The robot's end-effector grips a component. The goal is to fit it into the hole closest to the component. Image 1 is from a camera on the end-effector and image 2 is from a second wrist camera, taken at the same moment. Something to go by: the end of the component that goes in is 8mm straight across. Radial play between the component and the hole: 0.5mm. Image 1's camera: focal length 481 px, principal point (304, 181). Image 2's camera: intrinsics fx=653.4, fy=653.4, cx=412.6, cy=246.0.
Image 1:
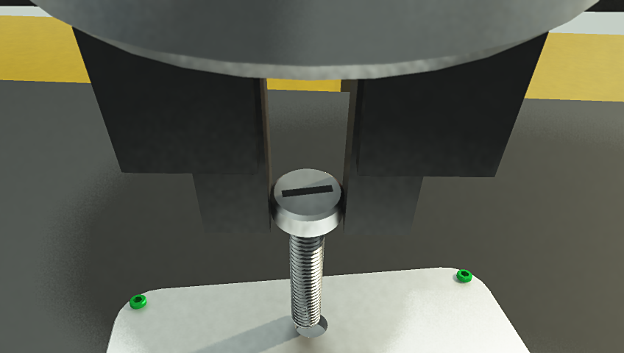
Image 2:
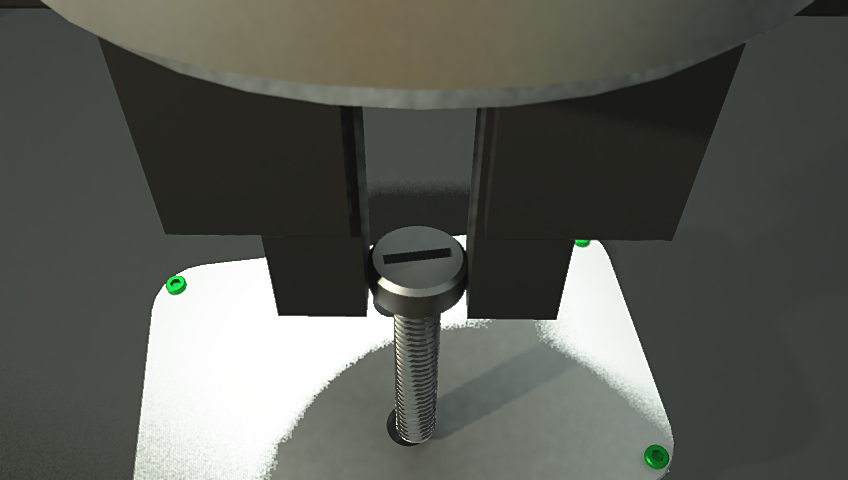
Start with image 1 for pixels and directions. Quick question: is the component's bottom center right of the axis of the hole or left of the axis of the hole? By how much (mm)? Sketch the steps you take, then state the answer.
Bottom at (305, 316), hole at (311, 324)
Gap along the axis ≈ 1.9 mm
Pushed straight in, it lands at (305, 321)
Its miss has a component of 5.6 px left
Scale that way ≈ 3.69 px/mm
Offset = 5.6 / 3.69 = 1.5 mm
Final answer: left, 1.5 mm
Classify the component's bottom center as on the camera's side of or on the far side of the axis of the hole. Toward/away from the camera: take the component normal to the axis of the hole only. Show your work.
Image 1: bottom at (305, 316), hole at (311, 324)
Image 2: bottom at (415, 426), hole at (408, 424)
Let g be the gap along the axis, d the offset away from image 1's camera, and s the offset to the right in image 1
s ≈ -1.5 mm
In image 1 it looks 2.1 mm out along the axis: 0.67 g + 0.74 d + 0.01 s = 2.1
In image 2 it looks -0.4 mm out along the axis: 0.34 g - 0.94 d + 0.09 s = -0.4
Solving: g = 2.0 mm, d = 1.0 mm
Final answer: far side
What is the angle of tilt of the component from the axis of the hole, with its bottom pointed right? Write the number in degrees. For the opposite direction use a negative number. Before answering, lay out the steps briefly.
Bottom at (305, 316)
30 mm back along its center line: (306, 245)
If it were straight, that would be at (308, 226)
The difference has a component of 1.1 px left
At about 4.3 px/mm, that's 1.1 / 4.3 = 0.3 mm
Its top leans asin(0.3 / 30) = 1° that way, so its bottom points right
Final answer: 1
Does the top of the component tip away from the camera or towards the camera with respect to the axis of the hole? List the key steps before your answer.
If it were straight, the component would be seen about 43° from end-on
It's seen about 31° from end-on
Its top leans 43 - 31 = 12° towards the camera, so its bottom points away from the camera
Final answer: towards
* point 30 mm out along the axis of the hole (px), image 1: (314, 236)
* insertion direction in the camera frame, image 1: [-0.02, 0.86, 0.52]
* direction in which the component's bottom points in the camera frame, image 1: [0.00, 0.73, 0.68]
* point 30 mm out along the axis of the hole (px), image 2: (405, 361)
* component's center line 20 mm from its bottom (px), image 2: (416, 365)
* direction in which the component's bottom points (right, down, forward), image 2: [0.00, 0.73, 0.68]
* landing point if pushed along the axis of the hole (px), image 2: (415, 429)
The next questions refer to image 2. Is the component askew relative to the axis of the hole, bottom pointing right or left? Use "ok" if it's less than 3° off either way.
ok
